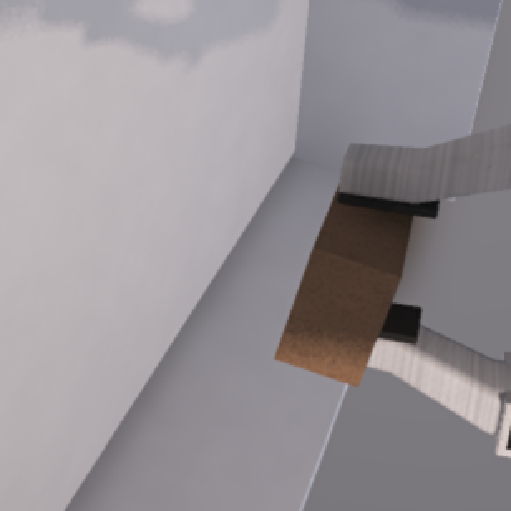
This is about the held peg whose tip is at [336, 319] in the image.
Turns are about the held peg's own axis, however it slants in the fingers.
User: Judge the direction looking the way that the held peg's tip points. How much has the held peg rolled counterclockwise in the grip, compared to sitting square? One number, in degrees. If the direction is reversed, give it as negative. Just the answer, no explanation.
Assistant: 11.5

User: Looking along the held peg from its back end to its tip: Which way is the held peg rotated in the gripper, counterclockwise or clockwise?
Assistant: Counterclockwise

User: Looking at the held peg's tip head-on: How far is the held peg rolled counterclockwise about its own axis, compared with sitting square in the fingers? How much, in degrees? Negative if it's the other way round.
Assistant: -11.5

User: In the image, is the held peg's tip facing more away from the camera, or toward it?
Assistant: Toward
